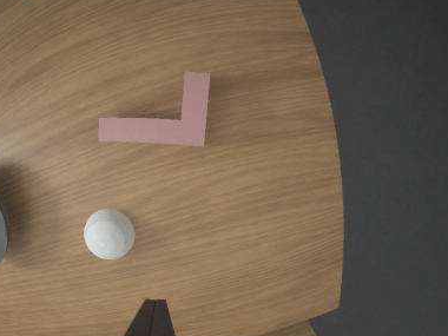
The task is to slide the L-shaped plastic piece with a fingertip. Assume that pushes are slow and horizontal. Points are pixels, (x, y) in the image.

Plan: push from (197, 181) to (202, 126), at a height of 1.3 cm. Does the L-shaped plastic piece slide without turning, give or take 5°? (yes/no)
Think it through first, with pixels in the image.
In the image, it goes mostly up.
The center of mass is at (165, 120).
The push's line passes right of the center of mass.
Pushing up, right of the center of mass, turns it counterclockwise.
Answer: no
